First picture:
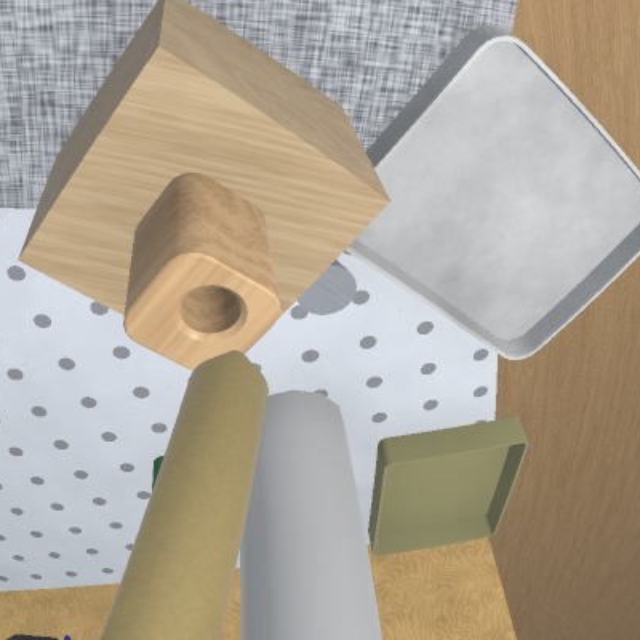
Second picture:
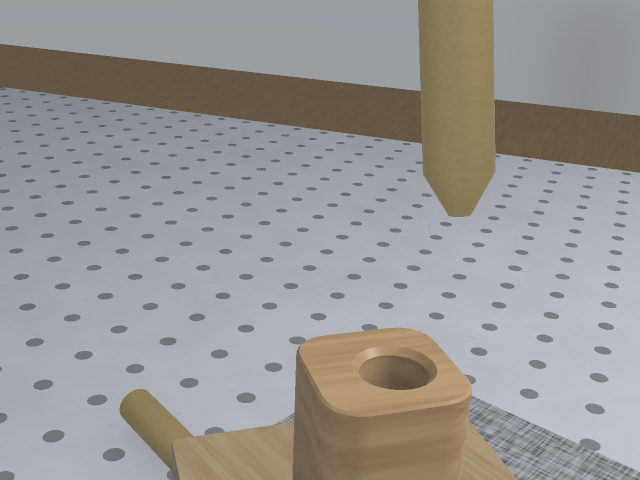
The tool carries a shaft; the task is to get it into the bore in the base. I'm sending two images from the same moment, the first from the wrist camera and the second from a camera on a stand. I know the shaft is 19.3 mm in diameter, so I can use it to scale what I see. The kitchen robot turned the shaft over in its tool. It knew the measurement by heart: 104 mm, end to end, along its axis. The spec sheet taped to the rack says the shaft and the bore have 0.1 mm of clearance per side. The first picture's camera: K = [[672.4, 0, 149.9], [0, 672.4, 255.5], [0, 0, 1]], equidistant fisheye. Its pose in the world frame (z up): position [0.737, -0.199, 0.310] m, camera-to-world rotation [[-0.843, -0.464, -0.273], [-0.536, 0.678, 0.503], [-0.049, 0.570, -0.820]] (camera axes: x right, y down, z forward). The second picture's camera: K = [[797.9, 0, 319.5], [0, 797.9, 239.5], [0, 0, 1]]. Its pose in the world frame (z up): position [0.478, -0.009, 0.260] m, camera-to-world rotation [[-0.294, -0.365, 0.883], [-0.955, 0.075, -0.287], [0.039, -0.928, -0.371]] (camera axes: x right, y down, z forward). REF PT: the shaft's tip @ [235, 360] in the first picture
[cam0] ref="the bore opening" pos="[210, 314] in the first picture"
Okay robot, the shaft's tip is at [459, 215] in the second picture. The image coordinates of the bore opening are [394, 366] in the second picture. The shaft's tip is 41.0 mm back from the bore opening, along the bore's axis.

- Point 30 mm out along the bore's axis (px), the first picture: [212, 381]
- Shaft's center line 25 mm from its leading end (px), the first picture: [219, 426]
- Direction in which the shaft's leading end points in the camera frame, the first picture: [0.25, -0.47, 0.85]
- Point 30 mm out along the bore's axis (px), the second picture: [402, 267]
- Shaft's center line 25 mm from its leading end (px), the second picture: [457, 122]
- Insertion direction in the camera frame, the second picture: [-0.04, 0.93, 0.37]
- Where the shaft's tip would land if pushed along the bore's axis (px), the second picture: [445, 347]
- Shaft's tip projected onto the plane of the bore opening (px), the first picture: [228, 265]
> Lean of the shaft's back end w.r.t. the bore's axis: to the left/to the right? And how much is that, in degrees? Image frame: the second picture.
Left, 7°
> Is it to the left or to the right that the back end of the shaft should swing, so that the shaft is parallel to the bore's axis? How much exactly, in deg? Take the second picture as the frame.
Right, 7°
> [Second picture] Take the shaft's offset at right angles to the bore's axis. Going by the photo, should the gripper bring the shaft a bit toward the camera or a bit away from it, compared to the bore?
A bit toward the camera, 14 mm.
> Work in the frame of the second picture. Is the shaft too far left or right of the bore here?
right
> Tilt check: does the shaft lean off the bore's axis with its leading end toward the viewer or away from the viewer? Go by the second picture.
Toward
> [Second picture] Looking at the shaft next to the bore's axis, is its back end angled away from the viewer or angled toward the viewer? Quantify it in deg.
Away, 11°
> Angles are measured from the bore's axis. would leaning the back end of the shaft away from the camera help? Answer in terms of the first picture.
yes
